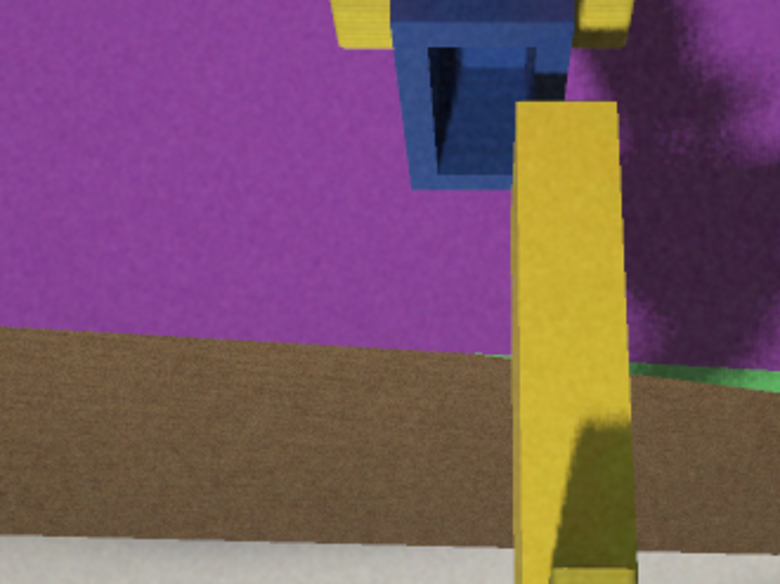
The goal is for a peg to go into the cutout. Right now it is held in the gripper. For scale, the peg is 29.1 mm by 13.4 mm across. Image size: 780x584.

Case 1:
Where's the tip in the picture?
[558, 157]
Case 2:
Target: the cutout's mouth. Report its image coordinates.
[482, 117]
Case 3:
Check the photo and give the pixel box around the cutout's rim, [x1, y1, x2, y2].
[427, 47, 536, 174]
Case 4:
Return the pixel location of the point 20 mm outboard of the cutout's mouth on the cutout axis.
[482, 237]
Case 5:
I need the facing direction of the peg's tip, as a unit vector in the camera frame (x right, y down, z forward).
[0.00, -0.96, 0.27]
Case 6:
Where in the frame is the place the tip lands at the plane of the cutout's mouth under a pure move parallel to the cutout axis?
[557, 119]
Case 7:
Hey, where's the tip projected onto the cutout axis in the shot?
[482, 155]
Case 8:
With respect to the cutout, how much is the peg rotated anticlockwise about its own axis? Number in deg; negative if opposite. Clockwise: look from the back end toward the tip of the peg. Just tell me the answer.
0
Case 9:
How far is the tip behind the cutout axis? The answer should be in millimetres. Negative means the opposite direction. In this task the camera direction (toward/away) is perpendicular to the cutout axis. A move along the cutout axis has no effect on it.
+1.0
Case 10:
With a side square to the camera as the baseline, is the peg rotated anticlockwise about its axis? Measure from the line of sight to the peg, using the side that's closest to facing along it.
No
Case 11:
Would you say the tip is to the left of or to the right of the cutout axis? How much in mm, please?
Right, 11.3 mm
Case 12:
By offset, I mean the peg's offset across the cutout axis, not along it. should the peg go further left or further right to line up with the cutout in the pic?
further left
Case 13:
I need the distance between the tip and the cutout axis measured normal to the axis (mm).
11.4 mm
